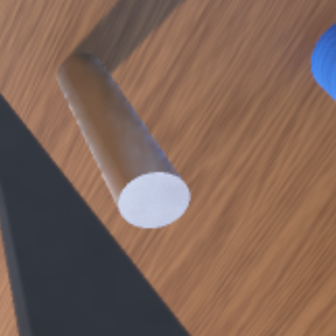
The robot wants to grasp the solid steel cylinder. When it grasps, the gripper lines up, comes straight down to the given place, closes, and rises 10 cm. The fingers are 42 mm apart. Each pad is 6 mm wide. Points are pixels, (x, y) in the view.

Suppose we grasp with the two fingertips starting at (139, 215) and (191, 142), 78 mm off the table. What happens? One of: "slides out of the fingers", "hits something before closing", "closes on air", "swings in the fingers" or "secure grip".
slides out of the fingers
